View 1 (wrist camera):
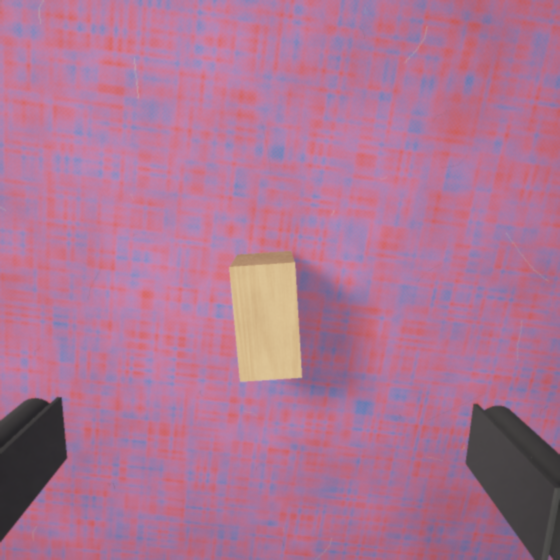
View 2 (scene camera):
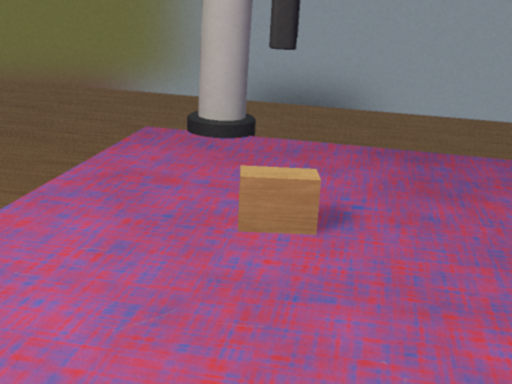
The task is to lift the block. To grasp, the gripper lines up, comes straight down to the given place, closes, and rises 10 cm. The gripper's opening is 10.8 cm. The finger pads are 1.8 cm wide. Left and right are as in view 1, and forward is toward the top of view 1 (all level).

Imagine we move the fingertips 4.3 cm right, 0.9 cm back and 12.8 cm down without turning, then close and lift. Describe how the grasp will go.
A finger hits the block on the way in.

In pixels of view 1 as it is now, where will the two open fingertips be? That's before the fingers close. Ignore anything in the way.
[253, 317] and [437, 321]

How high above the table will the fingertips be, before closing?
1.7 cm

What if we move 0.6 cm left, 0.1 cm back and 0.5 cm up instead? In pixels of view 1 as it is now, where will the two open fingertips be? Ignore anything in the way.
[31, 444] and [455, 449]

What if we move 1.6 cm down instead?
[91, 398] and [444, 404]

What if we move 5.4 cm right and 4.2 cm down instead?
[270, 362] and [559, 368]

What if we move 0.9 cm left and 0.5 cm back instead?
[32, 444] and [432, 450]

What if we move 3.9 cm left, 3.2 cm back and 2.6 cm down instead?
[0, 470] and [313, 474]
